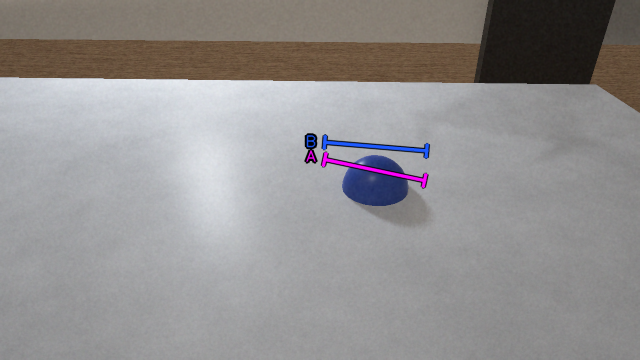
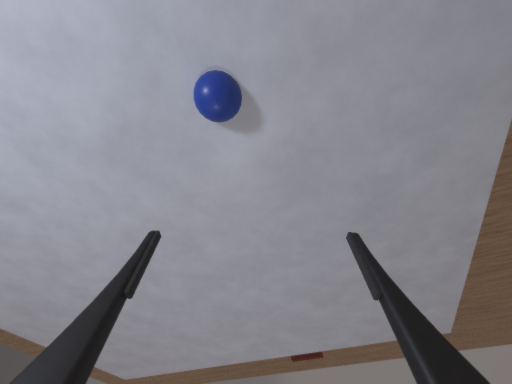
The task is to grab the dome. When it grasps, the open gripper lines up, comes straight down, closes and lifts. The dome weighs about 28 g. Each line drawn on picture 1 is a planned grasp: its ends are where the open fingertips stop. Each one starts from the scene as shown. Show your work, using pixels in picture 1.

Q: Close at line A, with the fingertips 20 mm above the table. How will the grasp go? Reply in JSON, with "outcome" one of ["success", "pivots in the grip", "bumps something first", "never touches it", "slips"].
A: Open fingertips: [324, 159] and [424, 180]
Way in: clear.
The fingers overlap it by 9 mm from their tips.
They meet a corner or a slope.
That's too steep for friction to hold.
Answer: {"outcome": "slips"}

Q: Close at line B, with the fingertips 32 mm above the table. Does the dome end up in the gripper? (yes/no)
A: Open fingertips: [324, 142] and [426, 150]
Way in: clear.
Between the pads: nothing. They close 7 mm short of it.
Answer: no
